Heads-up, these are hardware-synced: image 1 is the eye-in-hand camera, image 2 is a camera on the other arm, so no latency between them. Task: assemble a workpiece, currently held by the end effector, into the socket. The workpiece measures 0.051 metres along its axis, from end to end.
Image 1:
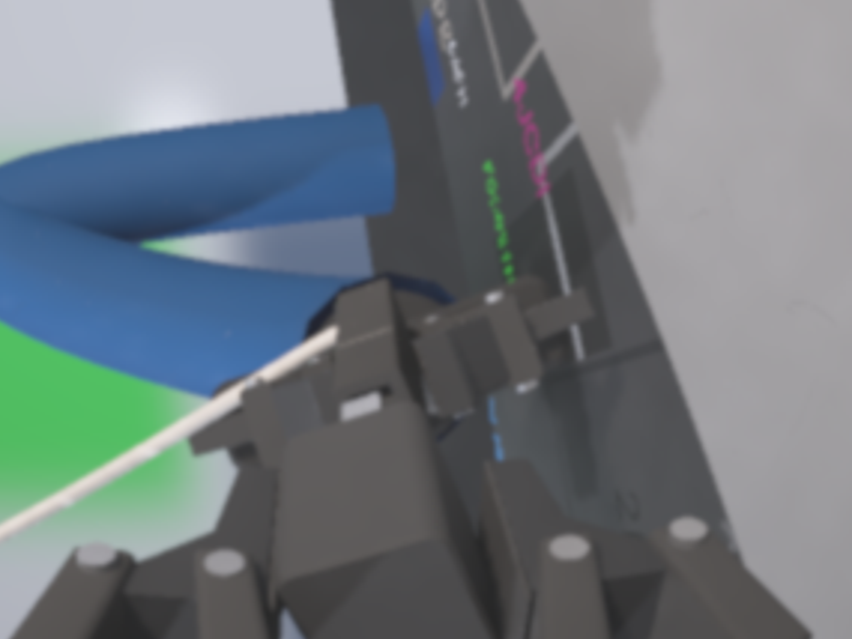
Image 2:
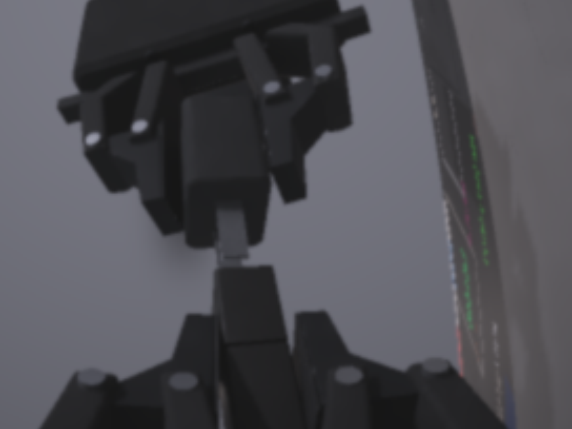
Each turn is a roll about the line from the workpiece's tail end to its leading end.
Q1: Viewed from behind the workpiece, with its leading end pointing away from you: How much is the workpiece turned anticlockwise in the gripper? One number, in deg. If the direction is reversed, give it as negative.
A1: +21
